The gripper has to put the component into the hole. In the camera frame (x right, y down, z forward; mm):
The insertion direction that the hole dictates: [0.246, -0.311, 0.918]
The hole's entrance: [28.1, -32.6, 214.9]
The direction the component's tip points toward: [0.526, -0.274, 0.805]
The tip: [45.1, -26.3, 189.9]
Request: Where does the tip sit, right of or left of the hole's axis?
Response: Right

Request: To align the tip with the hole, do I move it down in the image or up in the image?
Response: Down

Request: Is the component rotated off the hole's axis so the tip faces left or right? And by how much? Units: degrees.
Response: 17.5° right
